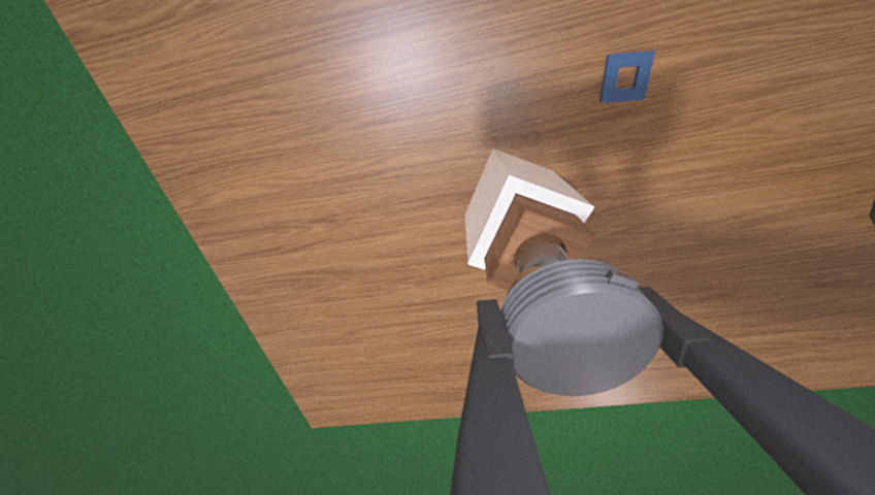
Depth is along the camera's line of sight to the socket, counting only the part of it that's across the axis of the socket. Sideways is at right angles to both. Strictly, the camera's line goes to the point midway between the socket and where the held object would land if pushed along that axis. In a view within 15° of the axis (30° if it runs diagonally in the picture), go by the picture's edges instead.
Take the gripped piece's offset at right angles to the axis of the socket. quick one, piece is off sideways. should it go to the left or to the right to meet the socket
to the right
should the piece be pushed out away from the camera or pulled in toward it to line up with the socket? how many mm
pulled in toward the camera, 1.8 mm
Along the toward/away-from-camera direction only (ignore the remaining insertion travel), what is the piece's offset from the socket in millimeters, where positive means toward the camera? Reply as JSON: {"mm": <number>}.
{"mm": -1.8}
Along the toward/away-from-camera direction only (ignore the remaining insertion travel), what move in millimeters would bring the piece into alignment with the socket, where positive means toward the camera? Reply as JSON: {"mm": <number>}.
{"mm": 1.8}
